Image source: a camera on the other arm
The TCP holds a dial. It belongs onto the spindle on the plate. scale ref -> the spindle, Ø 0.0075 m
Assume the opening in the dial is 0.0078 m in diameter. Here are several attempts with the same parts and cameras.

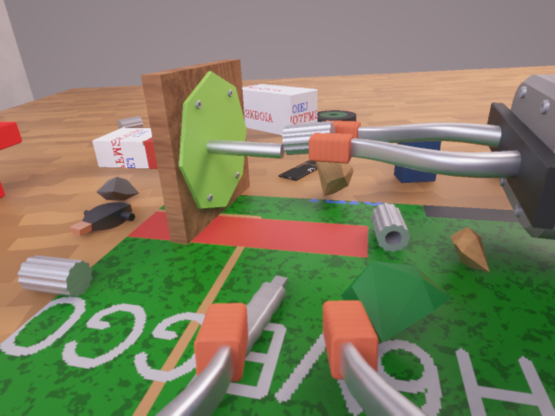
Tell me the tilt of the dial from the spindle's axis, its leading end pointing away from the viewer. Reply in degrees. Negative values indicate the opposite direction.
+1.6

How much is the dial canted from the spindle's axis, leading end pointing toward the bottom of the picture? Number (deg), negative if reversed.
+7.0

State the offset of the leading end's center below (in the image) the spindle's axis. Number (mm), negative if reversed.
-5.5

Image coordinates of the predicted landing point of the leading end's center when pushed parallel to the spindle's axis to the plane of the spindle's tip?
(285, 140)

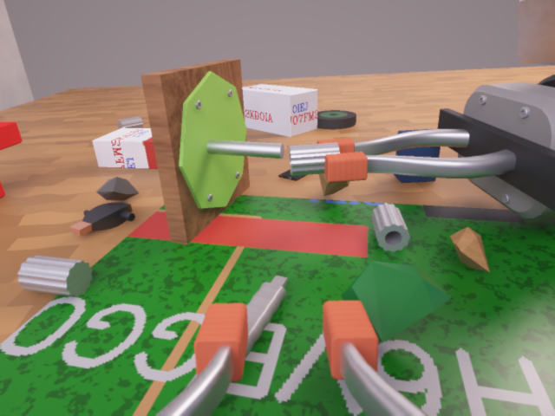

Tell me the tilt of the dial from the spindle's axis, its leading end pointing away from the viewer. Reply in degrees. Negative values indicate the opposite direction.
-20.4

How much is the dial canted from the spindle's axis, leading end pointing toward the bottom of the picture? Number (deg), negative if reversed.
+7.8

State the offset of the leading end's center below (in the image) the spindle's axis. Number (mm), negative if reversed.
+4.6

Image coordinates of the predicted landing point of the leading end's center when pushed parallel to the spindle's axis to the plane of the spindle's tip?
(281, 160)

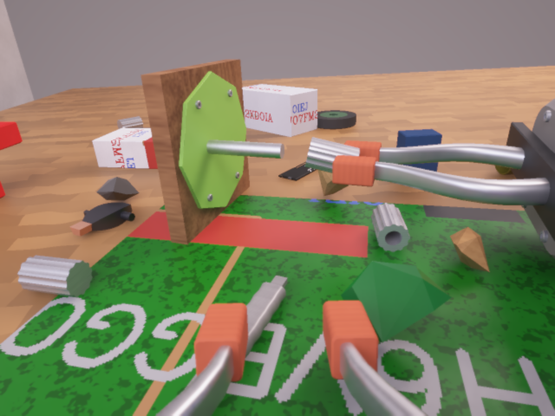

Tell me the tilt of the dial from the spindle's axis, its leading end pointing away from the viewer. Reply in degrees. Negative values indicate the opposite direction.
-14.3

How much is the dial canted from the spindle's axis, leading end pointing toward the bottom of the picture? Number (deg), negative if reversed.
-10.0

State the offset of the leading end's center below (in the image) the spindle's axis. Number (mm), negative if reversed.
-0.5

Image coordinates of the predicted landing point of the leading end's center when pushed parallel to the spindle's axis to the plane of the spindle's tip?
(283, 150)

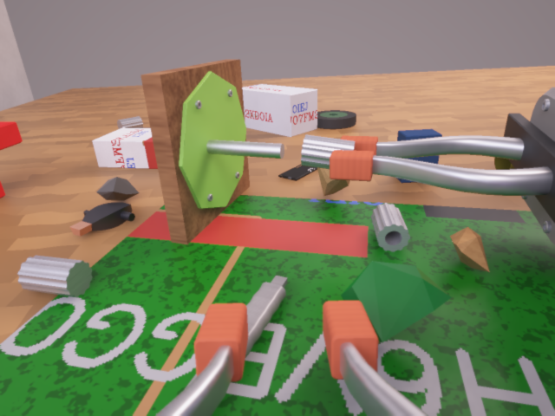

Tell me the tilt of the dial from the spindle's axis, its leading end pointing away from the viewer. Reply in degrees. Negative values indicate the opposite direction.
-7.3

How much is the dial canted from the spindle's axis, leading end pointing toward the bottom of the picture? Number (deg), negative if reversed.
-4.6

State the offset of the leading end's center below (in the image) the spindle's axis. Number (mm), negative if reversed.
-1.2

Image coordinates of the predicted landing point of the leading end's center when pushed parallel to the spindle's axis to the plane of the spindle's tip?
(281, 148)

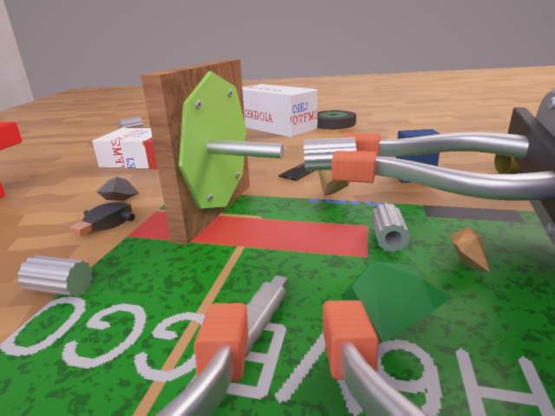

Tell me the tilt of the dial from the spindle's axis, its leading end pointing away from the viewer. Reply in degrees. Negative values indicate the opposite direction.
-13.8

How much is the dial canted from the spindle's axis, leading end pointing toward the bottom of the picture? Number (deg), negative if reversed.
+6.3

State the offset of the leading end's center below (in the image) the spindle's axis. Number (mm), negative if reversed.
+1.4

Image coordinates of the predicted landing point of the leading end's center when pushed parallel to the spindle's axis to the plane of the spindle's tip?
(278, 153)

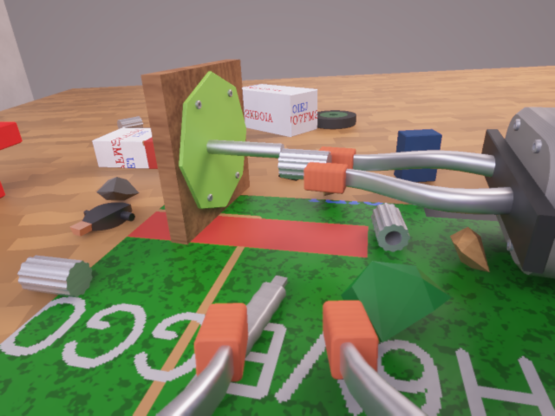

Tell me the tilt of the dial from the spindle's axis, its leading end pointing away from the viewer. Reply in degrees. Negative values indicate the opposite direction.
0.0

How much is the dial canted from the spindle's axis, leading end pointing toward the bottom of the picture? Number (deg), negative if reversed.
0.0

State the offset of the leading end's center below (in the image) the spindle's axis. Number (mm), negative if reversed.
+6.0

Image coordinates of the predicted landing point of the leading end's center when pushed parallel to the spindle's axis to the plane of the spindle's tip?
(282, 163)

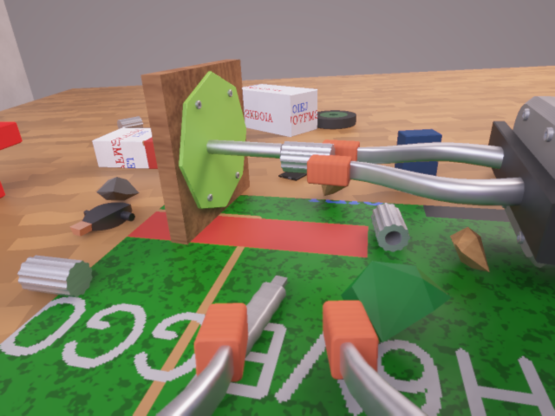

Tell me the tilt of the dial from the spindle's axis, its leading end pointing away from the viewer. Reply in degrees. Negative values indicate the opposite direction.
0.0

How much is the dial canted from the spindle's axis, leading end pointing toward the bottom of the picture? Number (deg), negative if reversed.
0.0

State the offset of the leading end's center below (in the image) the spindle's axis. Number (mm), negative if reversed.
+2.5

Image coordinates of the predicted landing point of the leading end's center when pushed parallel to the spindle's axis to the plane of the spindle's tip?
(280, 156)

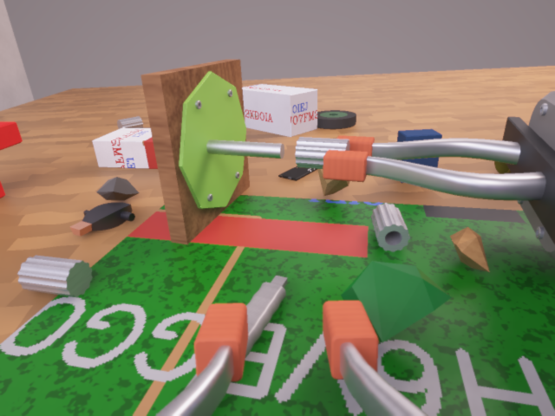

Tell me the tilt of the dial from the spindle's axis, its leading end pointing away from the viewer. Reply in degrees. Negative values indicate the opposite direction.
0.0

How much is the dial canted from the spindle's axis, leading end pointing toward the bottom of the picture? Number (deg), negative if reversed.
0.0

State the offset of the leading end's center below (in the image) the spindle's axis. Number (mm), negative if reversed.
0.0

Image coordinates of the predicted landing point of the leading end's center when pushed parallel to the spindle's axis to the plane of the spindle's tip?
(282, 151)
